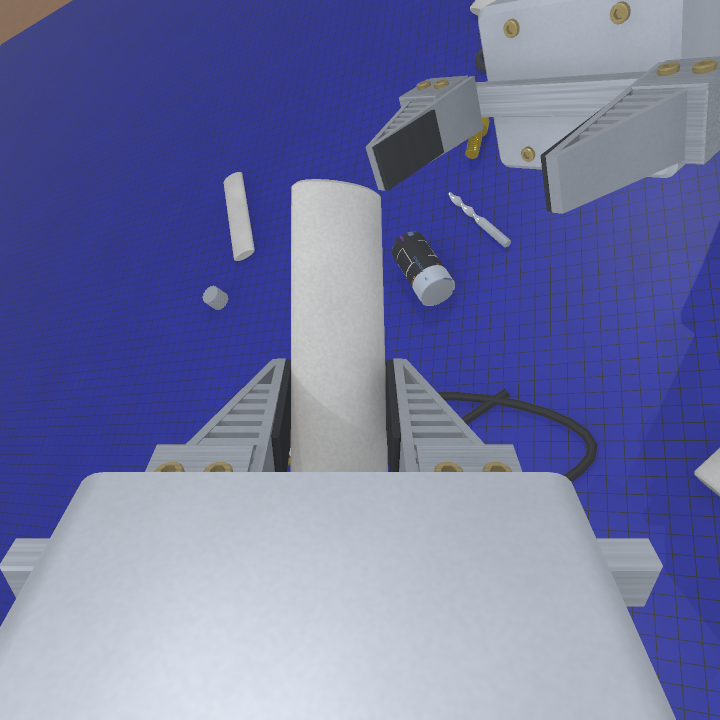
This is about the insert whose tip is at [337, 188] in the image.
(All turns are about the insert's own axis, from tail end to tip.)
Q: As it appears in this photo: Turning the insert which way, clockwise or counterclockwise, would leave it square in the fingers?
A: Counterclockwise
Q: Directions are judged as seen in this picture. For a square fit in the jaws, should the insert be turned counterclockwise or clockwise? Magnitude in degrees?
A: 20° counterclockwise
